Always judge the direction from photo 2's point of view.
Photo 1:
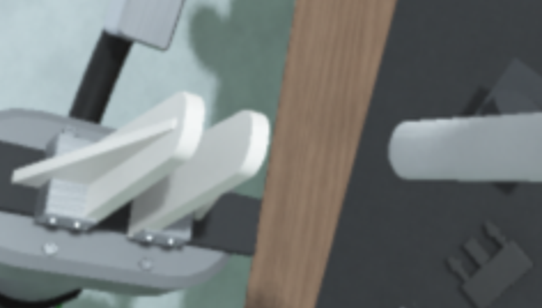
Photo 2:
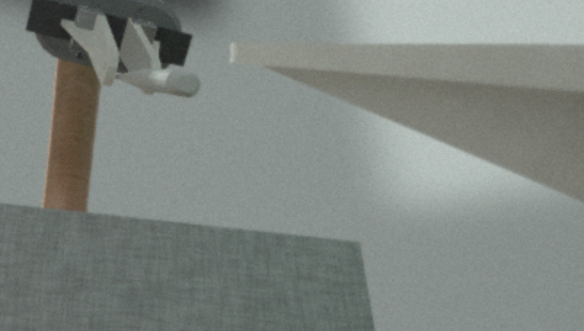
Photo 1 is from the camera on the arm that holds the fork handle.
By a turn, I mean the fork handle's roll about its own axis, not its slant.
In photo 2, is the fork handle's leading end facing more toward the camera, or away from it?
Toward

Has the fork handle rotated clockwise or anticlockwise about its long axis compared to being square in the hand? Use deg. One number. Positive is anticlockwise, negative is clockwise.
+0.2
